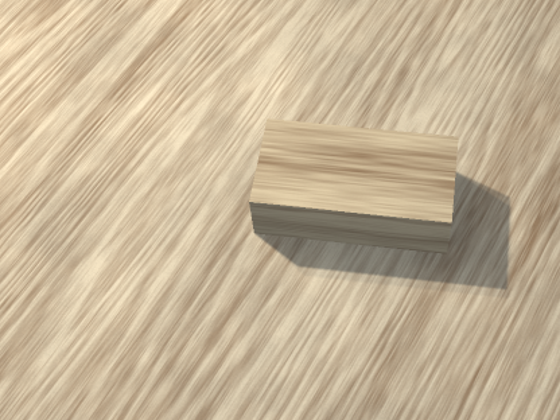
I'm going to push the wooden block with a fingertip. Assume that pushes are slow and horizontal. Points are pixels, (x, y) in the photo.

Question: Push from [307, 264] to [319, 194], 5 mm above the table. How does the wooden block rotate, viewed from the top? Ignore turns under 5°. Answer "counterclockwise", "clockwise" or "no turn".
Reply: clockwise
